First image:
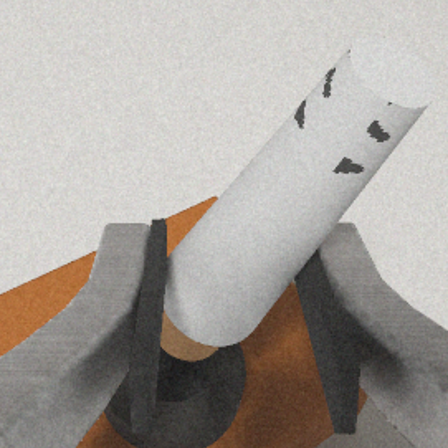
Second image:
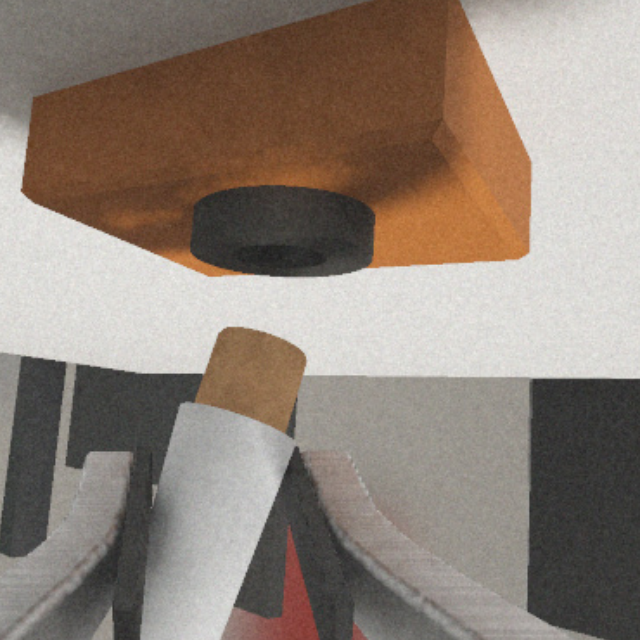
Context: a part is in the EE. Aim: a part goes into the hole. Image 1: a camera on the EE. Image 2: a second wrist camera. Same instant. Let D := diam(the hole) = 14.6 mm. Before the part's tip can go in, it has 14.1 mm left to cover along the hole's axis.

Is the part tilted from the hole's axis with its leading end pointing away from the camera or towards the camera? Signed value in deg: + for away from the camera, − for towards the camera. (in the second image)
10.1
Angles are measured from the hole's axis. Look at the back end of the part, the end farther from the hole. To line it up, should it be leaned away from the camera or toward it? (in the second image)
Away
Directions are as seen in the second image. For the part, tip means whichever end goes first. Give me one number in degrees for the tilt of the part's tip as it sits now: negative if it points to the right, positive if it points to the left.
-12.9°
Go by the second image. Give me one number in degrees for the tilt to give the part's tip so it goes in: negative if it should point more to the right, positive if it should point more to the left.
+12.9°
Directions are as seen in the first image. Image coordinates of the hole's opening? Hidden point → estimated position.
[172, 364]
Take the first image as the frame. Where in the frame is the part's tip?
[186, 321]
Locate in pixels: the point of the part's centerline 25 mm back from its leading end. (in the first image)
[238, 258]
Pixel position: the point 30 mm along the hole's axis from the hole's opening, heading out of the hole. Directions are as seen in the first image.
[185, 270]
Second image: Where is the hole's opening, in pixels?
[279, 257]
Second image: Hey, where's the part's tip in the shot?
[262, 345]
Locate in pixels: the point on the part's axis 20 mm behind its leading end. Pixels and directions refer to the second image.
[222, 468]
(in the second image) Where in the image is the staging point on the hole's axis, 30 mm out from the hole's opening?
[264, 450]
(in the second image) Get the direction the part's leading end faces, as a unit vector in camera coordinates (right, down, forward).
[0.33, -0.90, 0.27]
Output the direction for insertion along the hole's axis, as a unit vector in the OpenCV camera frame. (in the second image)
[0.09, -0.99, 0.13]
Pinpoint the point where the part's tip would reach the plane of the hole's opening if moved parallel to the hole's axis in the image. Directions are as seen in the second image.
[269, 257]
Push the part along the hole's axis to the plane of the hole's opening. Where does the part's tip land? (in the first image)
[180, 361]
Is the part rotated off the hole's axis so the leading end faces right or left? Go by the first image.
left
